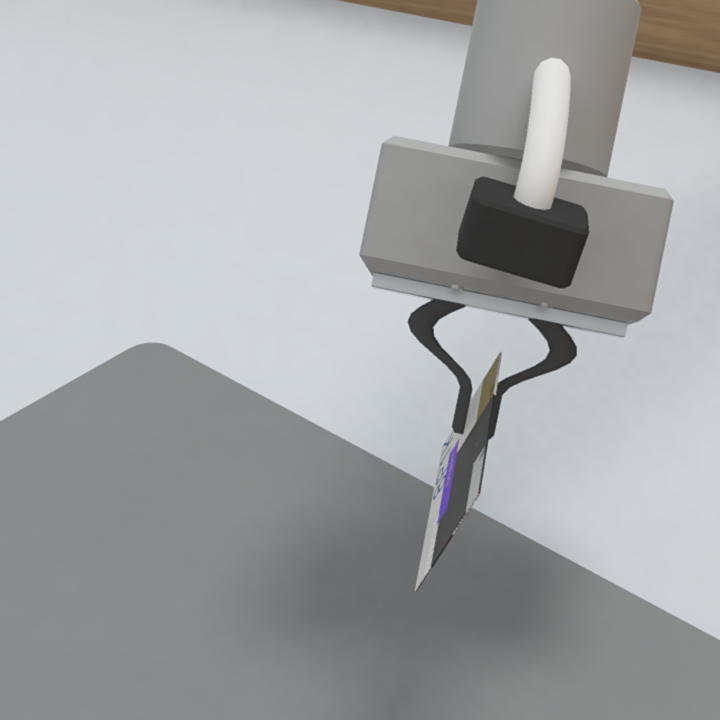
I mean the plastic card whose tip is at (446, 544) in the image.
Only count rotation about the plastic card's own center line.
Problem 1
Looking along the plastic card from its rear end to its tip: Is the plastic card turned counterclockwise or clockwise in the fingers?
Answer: Counterclockwise

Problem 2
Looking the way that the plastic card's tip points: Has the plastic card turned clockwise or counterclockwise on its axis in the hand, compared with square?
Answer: Counterclockwise

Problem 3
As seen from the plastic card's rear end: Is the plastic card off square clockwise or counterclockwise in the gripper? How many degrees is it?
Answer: Counterclockwise, 15°
